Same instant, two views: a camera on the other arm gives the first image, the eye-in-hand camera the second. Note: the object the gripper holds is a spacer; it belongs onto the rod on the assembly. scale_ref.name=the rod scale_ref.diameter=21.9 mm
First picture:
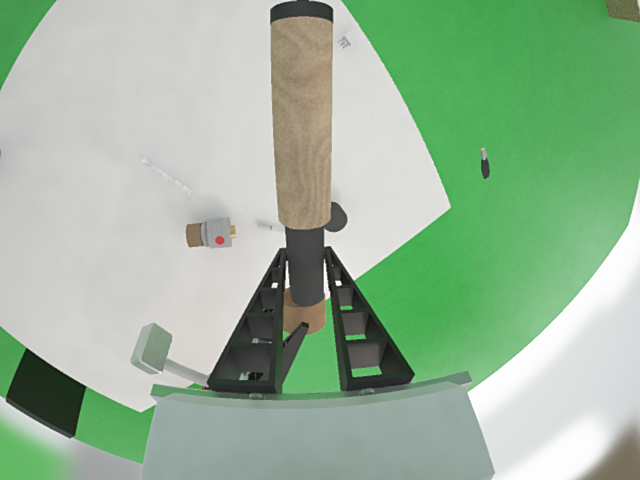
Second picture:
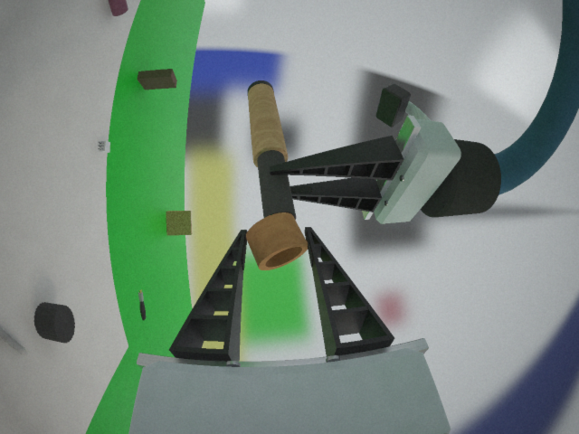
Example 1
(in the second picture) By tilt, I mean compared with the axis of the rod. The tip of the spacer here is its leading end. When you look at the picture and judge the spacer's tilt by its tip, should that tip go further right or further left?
The tip should go further right.
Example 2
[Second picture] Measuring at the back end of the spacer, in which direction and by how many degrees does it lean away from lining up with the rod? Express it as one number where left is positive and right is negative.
-16°
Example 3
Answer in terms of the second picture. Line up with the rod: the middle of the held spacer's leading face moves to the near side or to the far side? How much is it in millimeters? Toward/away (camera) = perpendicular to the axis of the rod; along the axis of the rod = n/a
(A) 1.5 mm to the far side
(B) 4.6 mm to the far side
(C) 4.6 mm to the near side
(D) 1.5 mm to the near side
B
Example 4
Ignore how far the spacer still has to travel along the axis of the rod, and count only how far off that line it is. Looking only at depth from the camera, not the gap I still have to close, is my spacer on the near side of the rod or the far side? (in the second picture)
It's on the near side.
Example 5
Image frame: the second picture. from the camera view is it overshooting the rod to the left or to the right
to the left
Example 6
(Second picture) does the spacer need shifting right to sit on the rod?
yes
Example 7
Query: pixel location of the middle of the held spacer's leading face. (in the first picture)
(300, 295)
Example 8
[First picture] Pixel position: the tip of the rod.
(307, 294)
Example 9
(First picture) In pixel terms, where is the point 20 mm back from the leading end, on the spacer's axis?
(302, 320)
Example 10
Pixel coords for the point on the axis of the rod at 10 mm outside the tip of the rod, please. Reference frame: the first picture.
(307, 305)
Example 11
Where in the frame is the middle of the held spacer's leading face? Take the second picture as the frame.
(270, 228)
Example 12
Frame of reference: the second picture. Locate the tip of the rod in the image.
(280, 219)
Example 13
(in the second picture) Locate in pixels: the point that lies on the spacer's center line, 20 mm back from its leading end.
(282, 255)
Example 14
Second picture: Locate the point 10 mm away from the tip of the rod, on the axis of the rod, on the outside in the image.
(282, 233)
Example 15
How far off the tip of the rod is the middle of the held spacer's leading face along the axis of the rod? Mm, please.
7.4 mm
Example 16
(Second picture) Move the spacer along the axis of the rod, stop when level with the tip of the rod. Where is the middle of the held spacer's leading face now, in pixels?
(268, 218)
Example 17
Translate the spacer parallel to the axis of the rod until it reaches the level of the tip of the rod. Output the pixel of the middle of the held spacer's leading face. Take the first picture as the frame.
(300, 287)
